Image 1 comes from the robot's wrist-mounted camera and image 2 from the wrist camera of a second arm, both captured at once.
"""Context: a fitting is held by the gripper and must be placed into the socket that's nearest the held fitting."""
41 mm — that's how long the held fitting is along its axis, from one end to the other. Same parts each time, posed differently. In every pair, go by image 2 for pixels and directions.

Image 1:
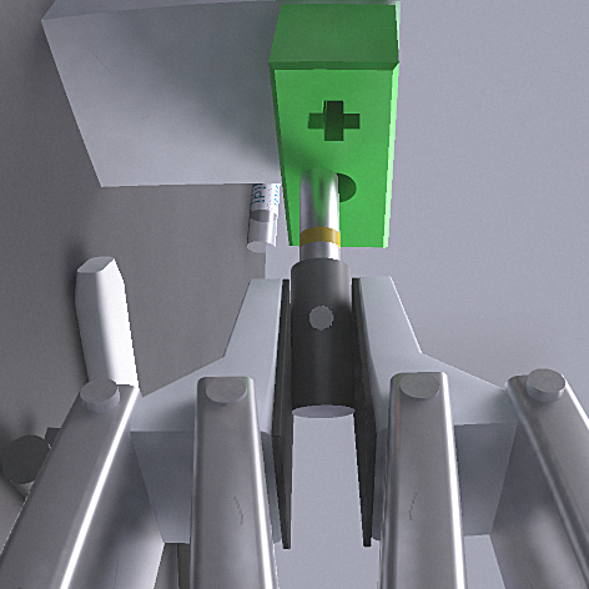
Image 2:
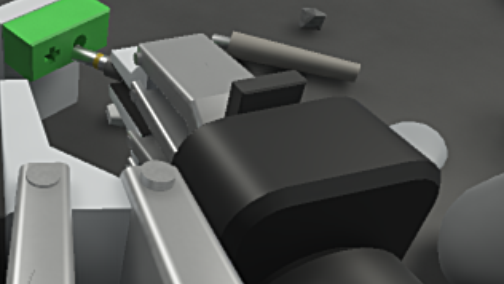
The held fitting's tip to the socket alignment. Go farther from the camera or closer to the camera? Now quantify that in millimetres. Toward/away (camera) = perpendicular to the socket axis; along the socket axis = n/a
Farther, 0.9 mm

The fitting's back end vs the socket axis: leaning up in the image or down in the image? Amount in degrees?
Up, 12°

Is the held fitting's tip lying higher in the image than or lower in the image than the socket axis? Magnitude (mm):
Lower, 4.9 mm
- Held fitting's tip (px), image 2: (74, 52)

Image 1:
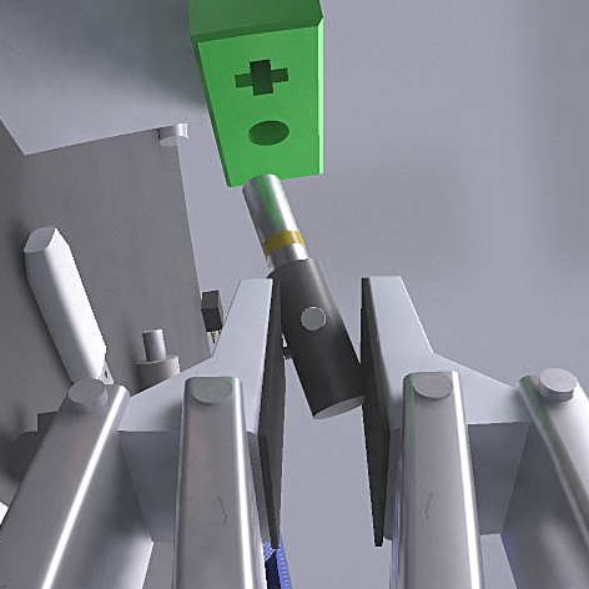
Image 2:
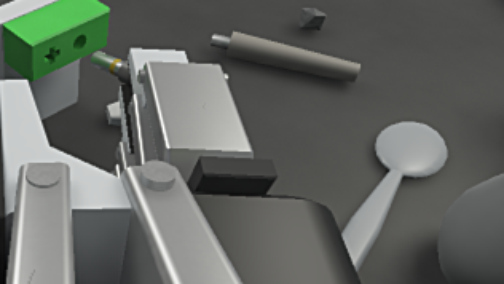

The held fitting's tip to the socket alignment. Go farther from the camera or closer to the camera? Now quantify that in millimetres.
Closer, 1.9 mm

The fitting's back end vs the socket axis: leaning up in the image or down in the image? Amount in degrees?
Up, 8°

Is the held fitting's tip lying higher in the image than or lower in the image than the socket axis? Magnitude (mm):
Lower, 1.9 mm
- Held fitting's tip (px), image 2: (96, 58)

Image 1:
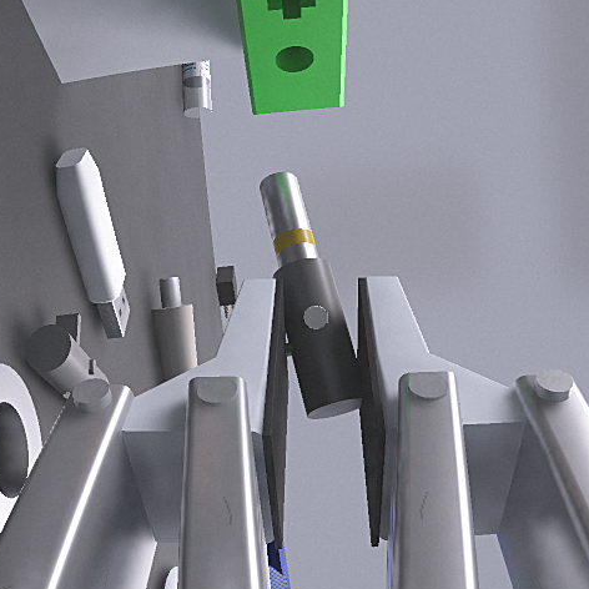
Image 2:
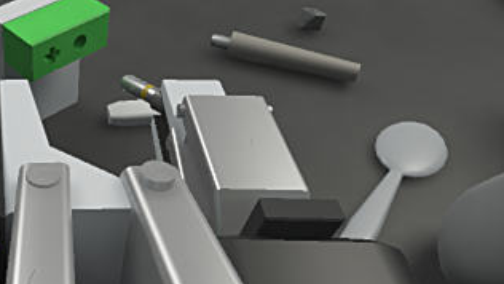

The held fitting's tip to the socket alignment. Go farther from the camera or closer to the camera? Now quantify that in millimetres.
Closer, 4.4 mm

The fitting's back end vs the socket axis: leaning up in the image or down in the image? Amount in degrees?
Up, 5°

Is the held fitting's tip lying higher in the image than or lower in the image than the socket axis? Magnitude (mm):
Lower, 3.0 mm
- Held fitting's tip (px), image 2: (125, 81)
